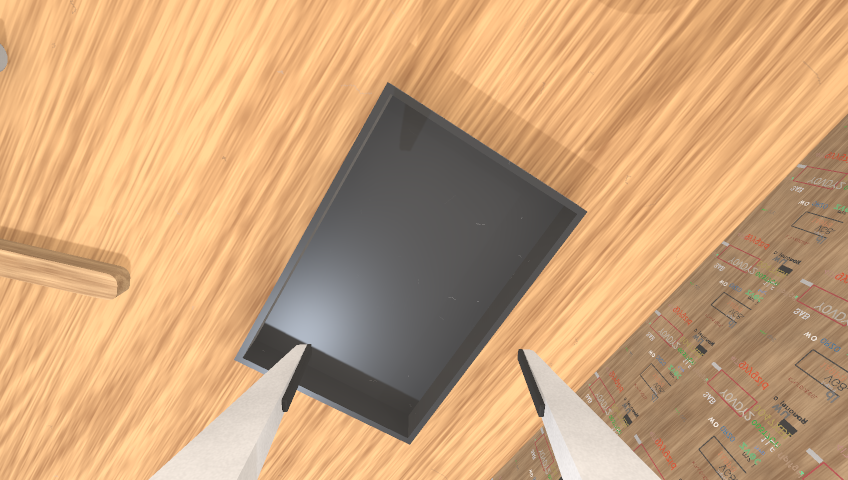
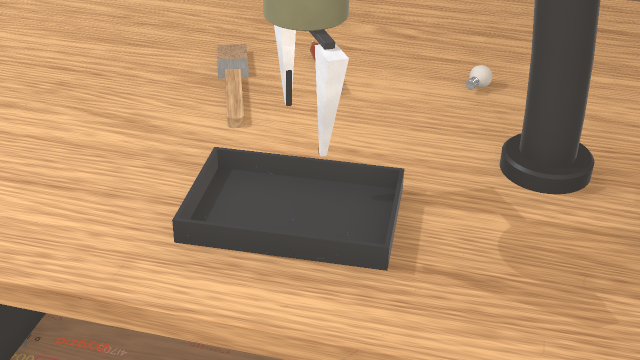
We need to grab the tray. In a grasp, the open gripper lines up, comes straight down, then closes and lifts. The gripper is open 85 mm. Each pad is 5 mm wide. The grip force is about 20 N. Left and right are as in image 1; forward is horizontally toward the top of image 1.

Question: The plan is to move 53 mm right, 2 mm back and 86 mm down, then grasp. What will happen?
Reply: It swings in the fingers, since they grip too far from its center of mass.
